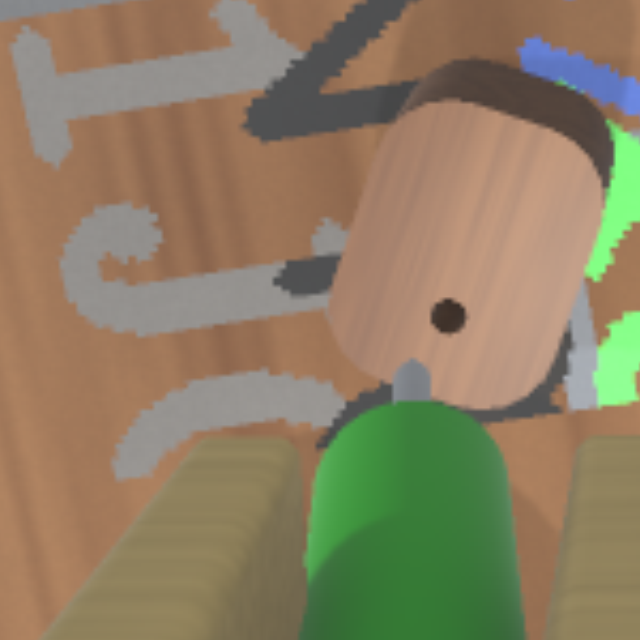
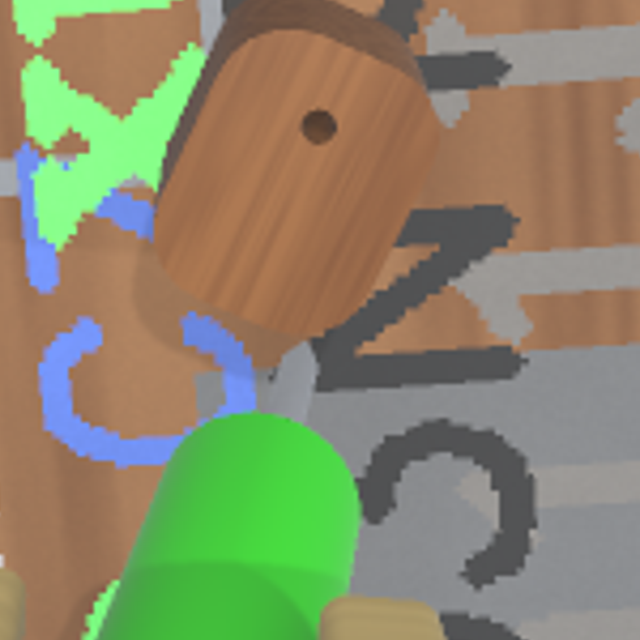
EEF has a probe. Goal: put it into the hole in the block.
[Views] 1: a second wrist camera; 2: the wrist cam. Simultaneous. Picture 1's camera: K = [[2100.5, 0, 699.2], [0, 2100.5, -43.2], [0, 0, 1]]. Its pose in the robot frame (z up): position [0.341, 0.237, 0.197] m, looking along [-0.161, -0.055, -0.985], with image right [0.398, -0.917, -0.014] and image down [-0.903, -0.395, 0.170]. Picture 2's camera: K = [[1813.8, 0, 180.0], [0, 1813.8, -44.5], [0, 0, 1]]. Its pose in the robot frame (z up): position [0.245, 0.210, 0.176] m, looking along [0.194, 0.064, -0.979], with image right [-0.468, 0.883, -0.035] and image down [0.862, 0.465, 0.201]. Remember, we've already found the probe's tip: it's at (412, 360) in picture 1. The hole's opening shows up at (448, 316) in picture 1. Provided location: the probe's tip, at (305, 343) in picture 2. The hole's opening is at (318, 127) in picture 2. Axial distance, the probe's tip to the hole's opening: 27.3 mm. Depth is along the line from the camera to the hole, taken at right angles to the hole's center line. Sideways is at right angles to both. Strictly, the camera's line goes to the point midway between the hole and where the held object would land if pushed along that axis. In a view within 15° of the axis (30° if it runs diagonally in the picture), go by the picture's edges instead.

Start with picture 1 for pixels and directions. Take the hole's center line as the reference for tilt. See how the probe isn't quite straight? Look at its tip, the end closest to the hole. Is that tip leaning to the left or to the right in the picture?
Left
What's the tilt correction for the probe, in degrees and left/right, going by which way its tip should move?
7.6° right
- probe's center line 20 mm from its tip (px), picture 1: (412, 480)
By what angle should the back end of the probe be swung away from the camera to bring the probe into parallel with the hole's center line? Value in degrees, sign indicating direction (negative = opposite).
3.9
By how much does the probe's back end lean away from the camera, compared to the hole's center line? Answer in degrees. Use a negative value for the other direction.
-3.9
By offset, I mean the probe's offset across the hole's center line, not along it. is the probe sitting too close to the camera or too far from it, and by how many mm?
too close to the camera, 7 mm
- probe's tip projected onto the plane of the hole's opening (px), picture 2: (294, 204)
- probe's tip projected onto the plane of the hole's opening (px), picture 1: (463, 236)
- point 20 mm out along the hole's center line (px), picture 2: (330, 212)
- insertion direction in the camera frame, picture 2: [0.04, -0.20, 0.98]
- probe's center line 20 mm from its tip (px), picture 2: (263, 490)
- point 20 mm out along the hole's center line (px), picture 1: (411, 412)
